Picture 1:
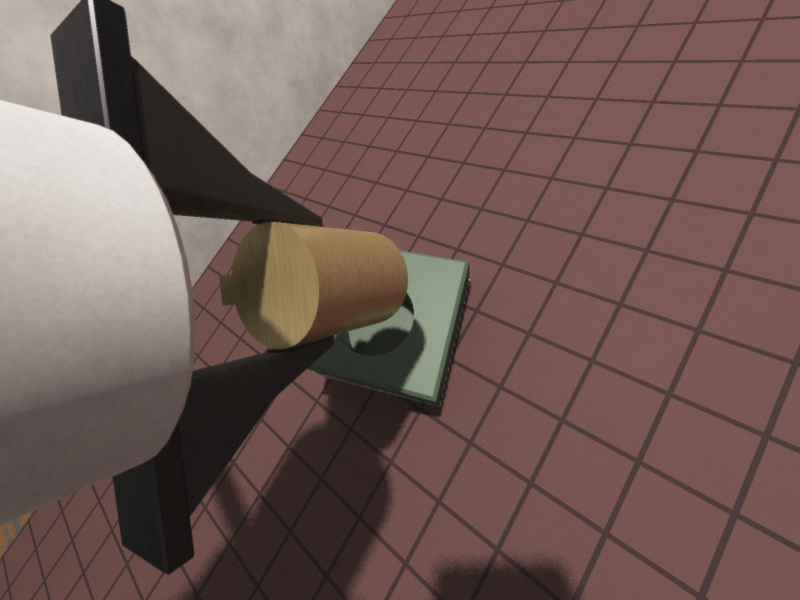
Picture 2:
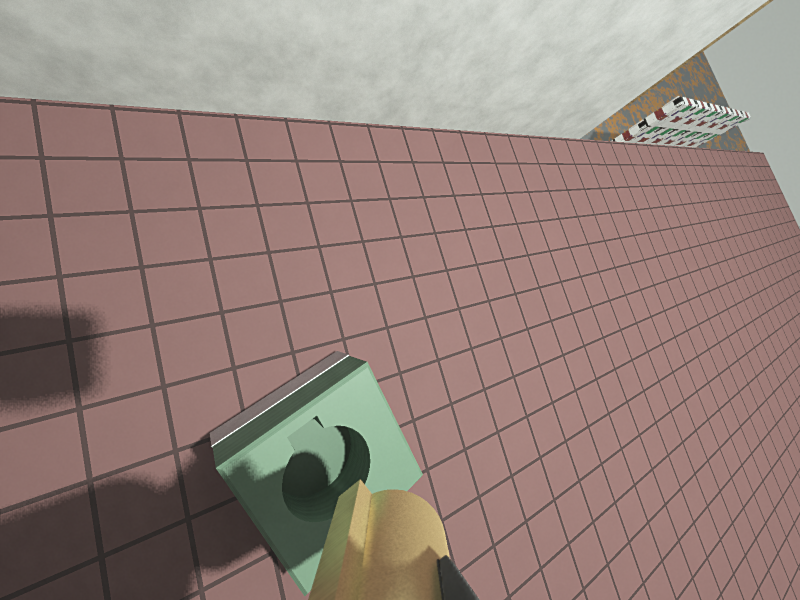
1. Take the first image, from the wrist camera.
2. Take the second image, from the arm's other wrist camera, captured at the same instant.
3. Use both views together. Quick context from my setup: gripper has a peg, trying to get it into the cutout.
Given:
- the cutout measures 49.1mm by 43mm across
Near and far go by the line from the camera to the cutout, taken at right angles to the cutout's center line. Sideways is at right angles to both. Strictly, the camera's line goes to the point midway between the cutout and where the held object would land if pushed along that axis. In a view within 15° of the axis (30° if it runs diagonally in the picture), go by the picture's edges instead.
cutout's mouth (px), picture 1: (374, 315)
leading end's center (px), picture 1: (368, 278)
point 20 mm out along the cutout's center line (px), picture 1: (363, 302)
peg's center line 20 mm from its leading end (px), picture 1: (336, 281)
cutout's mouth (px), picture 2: (329, 472)
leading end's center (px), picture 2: (393, 541)
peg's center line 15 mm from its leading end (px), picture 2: (392, 578)
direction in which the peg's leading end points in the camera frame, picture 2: [0.00, 0.00, 1.00]
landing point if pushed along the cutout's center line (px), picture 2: (342, 482)
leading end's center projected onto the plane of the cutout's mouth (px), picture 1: (390, 314)
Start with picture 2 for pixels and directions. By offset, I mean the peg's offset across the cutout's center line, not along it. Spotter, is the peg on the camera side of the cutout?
No
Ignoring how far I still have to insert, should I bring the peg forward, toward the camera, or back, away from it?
I should bring it forward.
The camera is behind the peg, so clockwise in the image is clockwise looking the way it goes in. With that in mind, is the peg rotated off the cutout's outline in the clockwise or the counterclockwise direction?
It's rotated off in the counterclockwise direction.
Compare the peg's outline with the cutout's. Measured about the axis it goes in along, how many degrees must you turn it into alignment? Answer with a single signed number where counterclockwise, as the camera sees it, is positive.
-11.4 degrees
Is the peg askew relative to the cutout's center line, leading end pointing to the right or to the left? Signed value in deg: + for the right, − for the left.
26.9
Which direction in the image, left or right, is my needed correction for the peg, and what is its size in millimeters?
Left, 1.8 mm
